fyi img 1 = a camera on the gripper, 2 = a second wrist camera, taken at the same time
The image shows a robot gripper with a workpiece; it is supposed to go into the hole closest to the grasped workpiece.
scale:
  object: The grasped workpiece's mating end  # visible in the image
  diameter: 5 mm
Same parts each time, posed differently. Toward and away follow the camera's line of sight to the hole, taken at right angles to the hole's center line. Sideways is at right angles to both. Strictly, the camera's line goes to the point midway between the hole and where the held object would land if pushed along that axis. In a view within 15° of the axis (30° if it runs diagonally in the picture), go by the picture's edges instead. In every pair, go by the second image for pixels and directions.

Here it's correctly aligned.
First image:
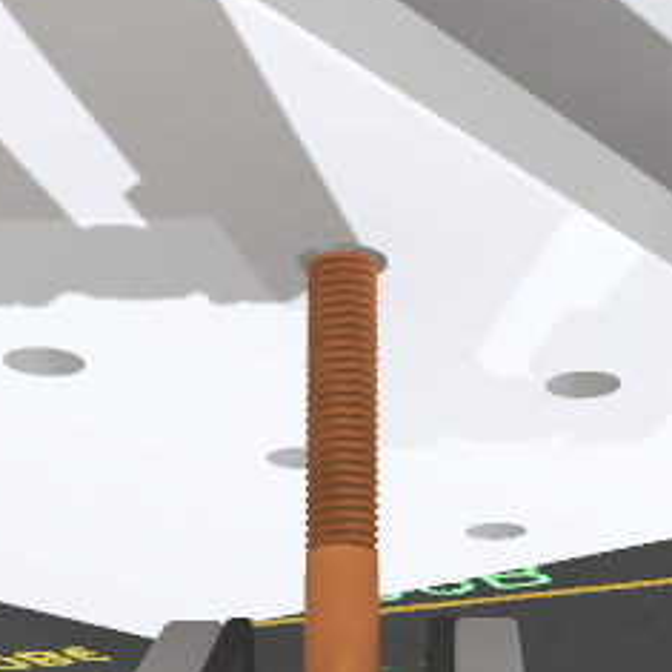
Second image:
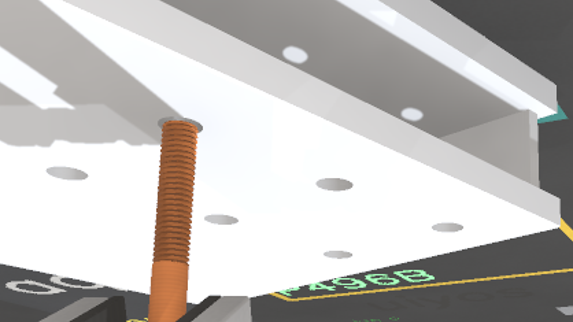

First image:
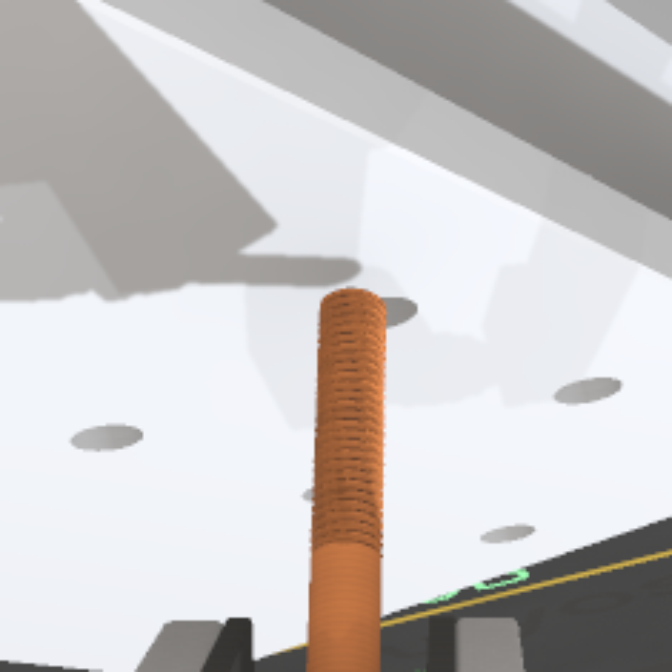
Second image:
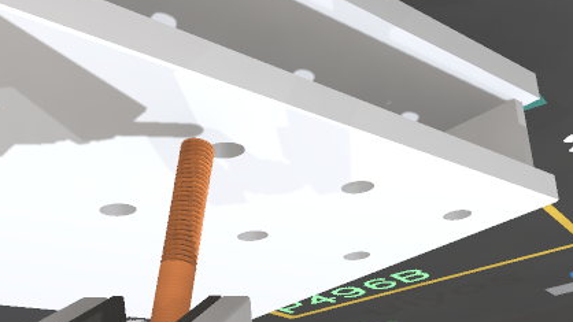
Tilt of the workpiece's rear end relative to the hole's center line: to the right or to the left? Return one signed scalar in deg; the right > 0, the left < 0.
-12

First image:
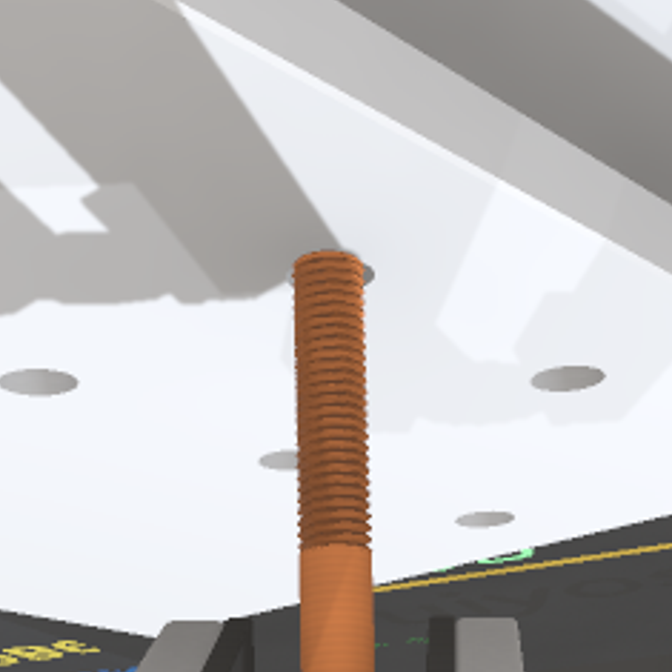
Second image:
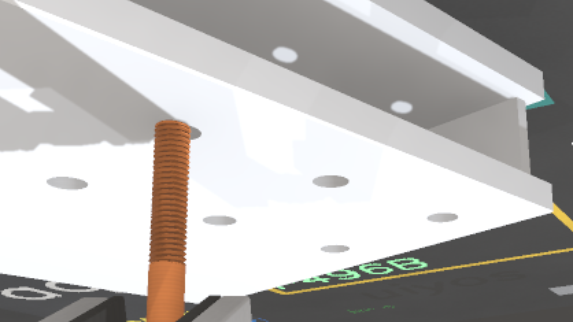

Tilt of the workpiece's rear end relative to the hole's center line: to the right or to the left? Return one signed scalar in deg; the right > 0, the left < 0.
-2

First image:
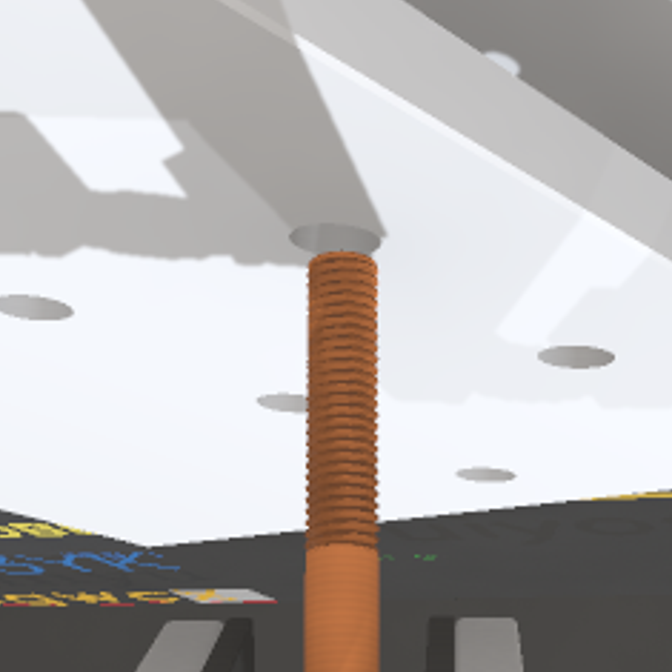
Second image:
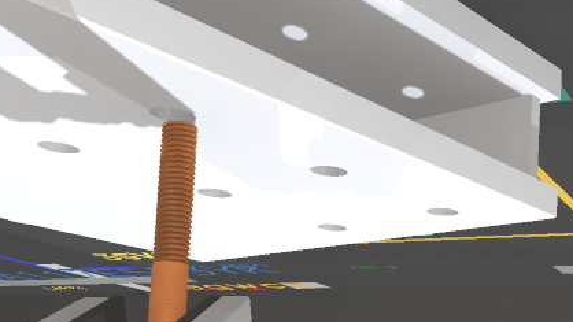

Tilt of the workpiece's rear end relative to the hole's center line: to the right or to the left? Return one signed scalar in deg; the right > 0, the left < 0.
+1
